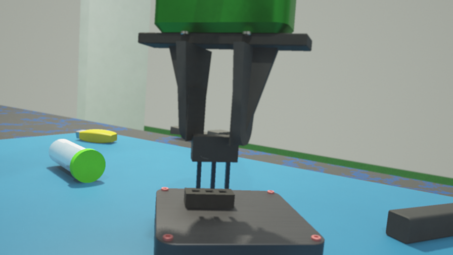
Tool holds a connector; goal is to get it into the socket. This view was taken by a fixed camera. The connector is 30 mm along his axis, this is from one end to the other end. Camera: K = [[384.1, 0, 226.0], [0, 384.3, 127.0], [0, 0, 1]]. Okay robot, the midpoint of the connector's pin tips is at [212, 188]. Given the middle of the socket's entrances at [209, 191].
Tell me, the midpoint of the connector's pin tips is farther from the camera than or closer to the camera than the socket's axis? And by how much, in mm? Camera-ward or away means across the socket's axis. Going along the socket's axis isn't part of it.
Closer, 12.7 mm
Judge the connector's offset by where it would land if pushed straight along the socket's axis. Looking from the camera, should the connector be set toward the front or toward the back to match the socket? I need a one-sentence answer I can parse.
It should be set toward the back.
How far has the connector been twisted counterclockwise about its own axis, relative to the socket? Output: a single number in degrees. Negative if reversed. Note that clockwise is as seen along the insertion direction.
1
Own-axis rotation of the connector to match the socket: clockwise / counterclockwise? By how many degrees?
Clockwise, 1°
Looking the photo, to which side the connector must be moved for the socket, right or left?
Left
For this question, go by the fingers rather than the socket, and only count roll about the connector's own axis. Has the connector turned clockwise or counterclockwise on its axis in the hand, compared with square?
Counterclockwise
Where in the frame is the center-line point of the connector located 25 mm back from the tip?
[214, 143]
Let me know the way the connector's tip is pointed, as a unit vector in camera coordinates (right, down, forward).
[-0.06, 0.99, 0.11]
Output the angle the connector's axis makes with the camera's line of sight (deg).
74°
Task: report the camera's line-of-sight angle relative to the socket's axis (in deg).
74°
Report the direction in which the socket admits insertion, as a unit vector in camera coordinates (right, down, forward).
[-0.08, 0.99, 0.12]
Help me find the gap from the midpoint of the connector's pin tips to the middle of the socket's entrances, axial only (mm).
5.5 mm
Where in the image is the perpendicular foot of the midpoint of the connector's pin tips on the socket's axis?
[210, 182]
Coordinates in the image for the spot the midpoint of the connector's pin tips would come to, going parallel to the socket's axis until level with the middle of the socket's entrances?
[211, 197]
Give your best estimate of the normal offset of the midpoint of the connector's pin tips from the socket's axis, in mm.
12.8 mm
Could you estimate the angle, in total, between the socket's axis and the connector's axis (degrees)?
1°
